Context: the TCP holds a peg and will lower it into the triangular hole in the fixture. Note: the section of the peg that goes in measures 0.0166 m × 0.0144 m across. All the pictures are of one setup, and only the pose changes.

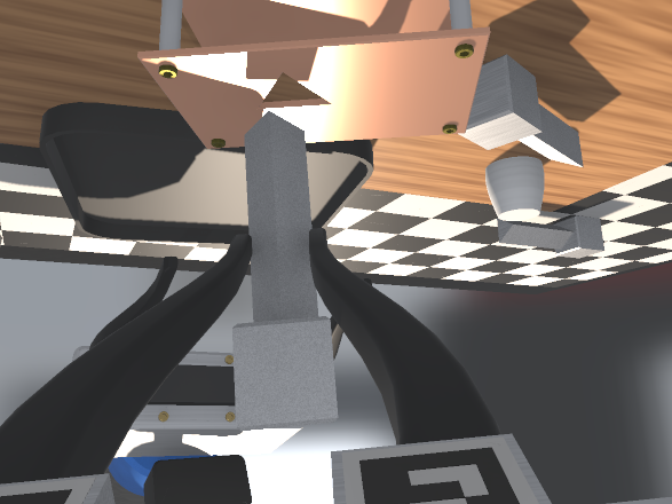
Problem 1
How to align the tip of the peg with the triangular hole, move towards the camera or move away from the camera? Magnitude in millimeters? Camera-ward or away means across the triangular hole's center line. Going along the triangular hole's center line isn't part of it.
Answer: towards, 1 mm
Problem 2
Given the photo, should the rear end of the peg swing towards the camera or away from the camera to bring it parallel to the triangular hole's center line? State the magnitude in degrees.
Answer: towards, 2 deg
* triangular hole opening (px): (290, 96)

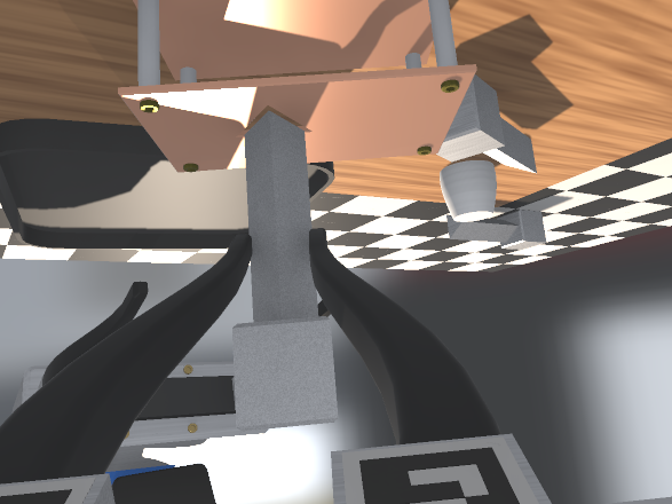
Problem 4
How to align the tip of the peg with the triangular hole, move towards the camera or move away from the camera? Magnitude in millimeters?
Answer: 0 mm
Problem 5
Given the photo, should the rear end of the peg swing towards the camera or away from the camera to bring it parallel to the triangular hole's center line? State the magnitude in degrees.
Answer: 0 deg
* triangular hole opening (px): (272, 125)
